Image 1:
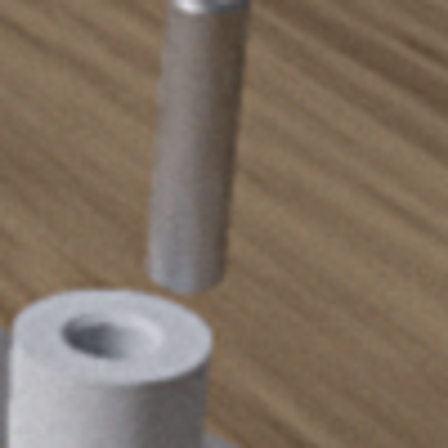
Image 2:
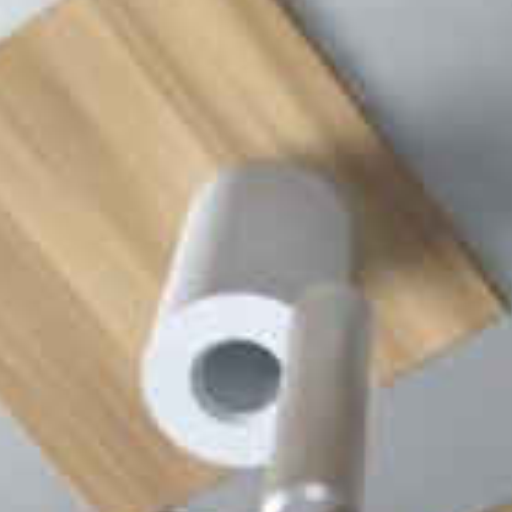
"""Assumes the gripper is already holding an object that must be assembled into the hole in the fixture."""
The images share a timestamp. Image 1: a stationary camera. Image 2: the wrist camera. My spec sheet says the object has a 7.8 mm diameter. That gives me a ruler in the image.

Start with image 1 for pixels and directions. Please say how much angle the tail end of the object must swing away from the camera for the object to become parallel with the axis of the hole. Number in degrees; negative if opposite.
4
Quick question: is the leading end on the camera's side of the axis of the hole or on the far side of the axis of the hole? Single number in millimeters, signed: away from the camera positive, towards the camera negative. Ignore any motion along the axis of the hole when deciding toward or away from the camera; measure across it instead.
10.3
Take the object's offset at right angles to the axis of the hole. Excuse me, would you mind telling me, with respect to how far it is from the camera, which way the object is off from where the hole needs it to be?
Too far from the camera
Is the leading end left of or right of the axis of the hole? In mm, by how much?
right, 6.6 mm
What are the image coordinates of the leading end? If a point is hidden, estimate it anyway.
(184, 277)
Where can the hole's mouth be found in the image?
(112, 335)
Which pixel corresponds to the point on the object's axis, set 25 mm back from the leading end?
(205, 45)
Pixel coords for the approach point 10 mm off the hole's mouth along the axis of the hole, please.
(118, 240)
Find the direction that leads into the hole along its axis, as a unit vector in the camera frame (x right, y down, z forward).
[-0.05, 0.85, 0.53]
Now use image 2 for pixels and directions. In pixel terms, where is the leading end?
(332, 313)
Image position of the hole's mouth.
(241, 381)
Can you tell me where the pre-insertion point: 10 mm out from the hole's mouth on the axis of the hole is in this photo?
(230, 439)
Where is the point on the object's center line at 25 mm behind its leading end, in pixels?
(314, 483)
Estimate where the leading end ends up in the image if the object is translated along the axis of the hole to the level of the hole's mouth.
(333, 305)
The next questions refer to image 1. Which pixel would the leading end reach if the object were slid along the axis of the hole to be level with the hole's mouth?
(183, 291)
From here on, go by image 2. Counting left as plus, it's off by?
-7.6 mm
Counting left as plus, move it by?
7.6 mm
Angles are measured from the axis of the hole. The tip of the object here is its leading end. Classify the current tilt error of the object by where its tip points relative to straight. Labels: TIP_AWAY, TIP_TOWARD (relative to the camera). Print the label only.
TIP_TOWARD
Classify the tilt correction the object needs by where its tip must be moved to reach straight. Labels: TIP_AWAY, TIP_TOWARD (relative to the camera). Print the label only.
TIP_AWAY
